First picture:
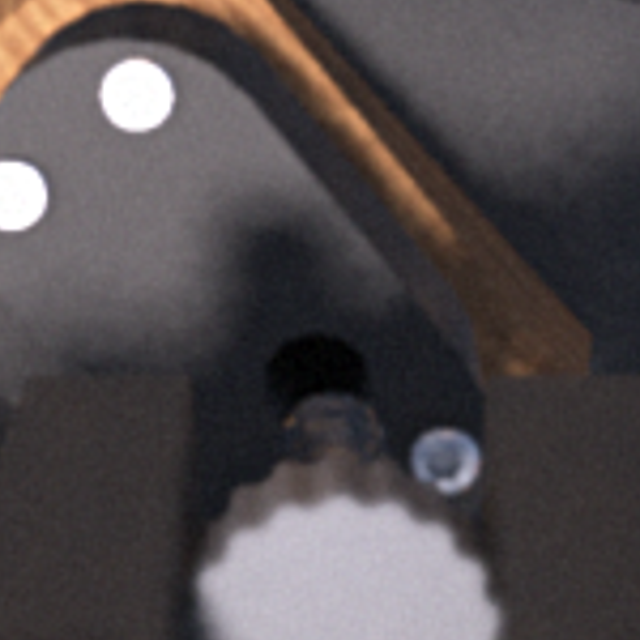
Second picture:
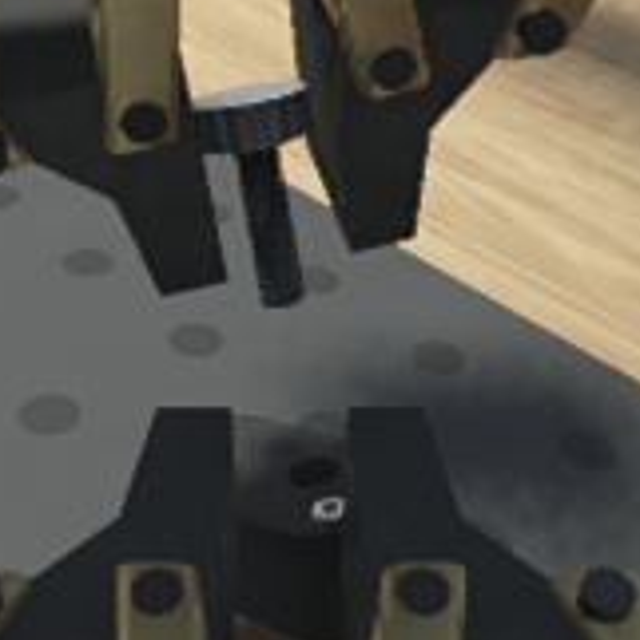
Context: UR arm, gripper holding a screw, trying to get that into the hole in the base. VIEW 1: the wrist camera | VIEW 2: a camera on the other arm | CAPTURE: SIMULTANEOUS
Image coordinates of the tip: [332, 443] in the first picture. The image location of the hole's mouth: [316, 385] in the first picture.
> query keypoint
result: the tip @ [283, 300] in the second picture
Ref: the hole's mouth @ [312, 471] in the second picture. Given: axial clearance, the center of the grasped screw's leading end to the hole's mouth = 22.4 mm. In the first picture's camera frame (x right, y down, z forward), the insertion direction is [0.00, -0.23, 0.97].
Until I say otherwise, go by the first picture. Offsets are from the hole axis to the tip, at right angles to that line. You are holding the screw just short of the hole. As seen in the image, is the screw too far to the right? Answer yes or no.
Yes

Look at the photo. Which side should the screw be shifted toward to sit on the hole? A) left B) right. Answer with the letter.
A

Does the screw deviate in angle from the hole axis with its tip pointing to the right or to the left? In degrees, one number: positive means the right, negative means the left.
-1

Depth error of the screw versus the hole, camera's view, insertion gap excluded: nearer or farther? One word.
nearer

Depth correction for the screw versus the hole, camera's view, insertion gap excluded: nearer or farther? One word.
farther
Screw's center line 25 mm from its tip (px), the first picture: [342, 635]
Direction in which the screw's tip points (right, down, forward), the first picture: [-0.02, -0.23, 0.97]
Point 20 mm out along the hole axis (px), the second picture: [283, 332]
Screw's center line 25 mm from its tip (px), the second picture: [247, 104]
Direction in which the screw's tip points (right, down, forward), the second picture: [0.17, 0.92, 0.36]
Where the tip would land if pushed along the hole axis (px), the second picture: [315, 454]
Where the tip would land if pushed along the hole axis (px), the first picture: [334, 323]

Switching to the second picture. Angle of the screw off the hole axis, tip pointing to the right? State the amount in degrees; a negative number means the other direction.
-1

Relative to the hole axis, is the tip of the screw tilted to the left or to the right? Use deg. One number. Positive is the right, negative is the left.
-1
